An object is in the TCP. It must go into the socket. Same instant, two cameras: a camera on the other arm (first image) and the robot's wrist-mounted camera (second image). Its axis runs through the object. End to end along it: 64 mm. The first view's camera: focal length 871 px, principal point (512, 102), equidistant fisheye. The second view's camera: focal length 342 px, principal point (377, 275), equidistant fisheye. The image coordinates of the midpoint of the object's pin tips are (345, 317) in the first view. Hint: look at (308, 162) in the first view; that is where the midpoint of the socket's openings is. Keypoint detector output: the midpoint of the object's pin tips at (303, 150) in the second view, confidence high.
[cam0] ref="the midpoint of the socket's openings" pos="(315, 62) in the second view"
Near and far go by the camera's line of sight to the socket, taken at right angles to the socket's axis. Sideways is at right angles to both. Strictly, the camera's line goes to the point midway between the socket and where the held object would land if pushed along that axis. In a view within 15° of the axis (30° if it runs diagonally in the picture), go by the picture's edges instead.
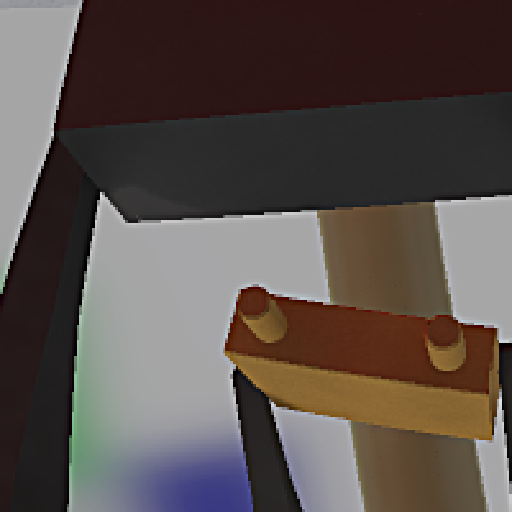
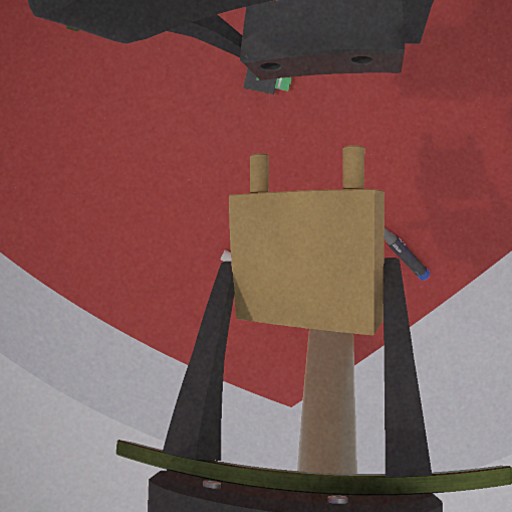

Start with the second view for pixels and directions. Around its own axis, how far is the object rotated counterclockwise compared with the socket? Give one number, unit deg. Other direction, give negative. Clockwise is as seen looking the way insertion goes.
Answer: +13

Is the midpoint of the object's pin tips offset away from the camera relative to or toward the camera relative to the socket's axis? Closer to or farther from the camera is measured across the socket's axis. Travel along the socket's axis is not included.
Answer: Toward

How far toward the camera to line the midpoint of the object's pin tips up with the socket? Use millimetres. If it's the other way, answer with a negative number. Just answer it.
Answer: -11.2

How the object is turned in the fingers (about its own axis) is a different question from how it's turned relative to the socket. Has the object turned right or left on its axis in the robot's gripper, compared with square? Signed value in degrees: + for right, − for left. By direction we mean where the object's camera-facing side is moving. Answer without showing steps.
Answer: -13
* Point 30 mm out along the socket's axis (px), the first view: (341, 241)
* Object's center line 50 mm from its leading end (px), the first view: (380, 385)
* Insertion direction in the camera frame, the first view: [0.00, -0.55, -0.83]
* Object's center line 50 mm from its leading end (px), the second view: (305, 286)
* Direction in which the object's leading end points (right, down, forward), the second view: [0.01, -0.98, -0.21]
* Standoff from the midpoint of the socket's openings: 39.3 mm
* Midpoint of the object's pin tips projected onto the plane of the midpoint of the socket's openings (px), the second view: (306, 51)
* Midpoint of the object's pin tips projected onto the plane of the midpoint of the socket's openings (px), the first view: (300, 230)

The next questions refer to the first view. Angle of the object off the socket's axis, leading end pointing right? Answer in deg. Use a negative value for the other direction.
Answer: 0
